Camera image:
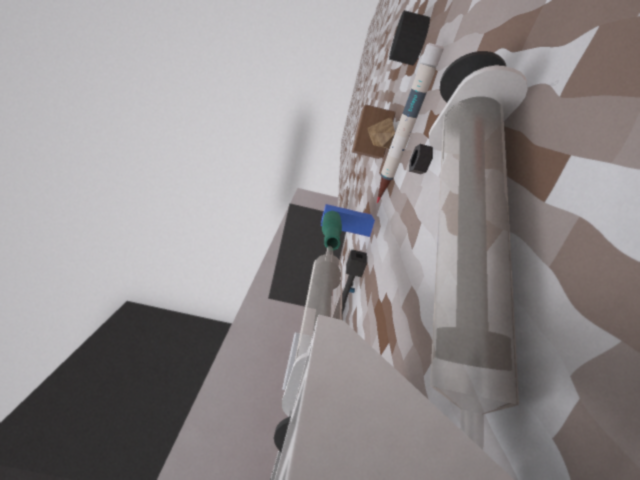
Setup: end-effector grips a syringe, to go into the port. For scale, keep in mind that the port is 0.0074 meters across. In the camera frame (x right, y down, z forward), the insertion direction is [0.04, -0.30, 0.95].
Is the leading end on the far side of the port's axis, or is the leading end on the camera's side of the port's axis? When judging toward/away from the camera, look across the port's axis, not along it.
Far side
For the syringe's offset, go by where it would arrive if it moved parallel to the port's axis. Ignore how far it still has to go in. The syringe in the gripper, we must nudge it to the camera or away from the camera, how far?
To the camera, 2.9 mm.
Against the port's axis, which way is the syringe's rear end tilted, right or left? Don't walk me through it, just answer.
Left
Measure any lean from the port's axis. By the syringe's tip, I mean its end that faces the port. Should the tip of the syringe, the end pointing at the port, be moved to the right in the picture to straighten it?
No
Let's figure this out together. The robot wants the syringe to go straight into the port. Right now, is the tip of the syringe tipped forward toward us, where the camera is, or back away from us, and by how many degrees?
Forward toward us, 8 degrees.
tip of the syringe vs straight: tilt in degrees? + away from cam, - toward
-8°
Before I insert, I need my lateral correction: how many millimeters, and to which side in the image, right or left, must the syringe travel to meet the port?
1.6 mm, right
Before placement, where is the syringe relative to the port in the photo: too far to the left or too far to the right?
It's too far to the left.
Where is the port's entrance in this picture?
[332, 243]
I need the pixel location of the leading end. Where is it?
[329, 248]
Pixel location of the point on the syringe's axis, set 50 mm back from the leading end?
[324, 297]
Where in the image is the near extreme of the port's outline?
[332, 237]
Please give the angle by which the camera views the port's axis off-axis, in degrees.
18°
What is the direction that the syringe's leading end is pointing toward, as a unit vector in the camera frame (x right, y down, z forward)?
[0.08, -0.42, 0.90]
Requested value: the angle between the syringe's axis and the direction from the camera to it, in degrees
27°
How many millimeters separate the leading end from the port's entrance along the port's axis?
2.8 mm
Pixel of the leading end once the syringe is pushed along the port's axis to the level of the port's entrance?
[329, 247]
